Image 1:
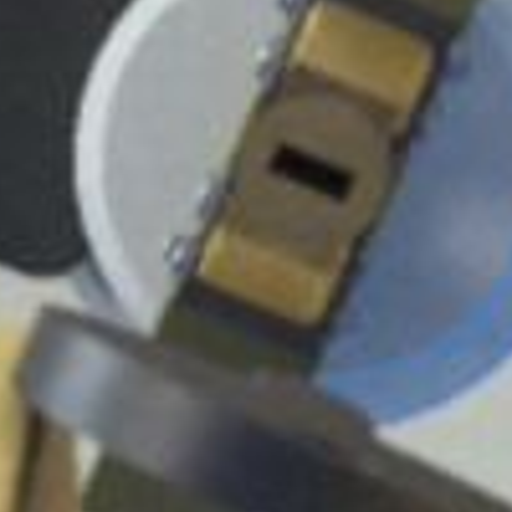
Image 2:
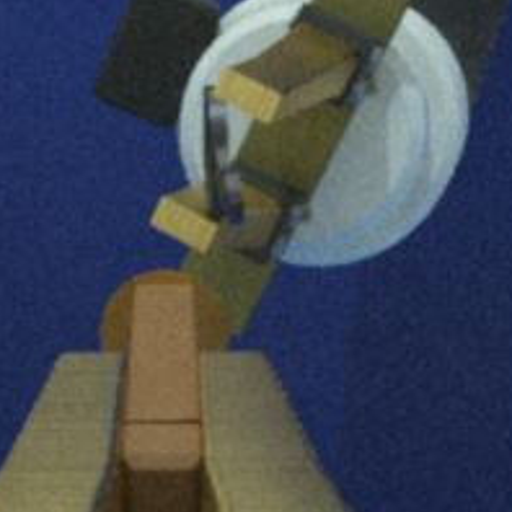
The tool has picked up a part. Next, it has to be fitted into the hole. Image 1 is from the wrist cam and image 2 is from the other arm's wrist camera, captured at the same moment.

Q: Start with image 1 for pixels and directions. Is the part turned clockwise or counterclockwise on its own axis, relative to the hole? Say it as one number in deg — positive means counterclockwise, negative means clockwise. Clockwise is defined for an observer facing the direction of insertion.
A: -1

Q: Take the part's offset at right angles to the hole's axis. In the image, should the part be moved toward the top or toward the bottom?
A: Top

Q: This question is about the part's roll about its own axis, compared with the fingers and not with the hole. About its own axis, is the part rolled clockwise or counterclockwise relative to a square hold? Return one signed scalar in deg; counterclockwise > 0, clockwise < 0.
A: -27

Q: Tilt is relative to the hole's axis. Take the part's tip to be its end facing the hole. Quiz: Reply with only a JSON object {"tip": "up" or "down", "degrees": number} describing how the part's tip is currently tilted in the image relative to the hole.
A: {"tip": "down", "degrees": 2}

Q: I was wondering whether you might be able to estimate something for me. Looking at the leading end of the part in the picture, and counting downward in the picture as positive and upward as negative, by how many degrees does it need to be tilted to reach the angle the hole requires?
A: -2°

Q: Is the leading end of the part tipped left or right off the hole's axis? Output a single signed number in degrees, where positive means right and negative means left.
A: -1
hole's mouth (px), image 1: [311, 172]
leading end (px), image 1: [304, 399]
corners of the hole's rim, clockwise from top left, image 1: [278, 139], [358, 174], [344, 204], [265, 170]
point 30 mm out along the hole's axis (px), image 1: [308, 177]
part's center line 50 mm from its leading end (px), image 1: [314, 485]
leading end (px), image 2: [237, 208]
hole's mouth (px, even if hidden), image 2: [164, 332]
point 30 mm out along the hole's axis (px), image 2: [165, 248]
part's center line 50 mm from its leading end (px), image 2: [212, 144]
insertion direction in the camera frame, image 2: [0.04, 0.26, -0.97]
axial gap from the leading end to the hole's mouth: 69.0 mm
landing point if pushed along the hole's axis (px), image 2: [273, 378]
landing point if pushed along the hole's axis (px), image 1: [313, 314]
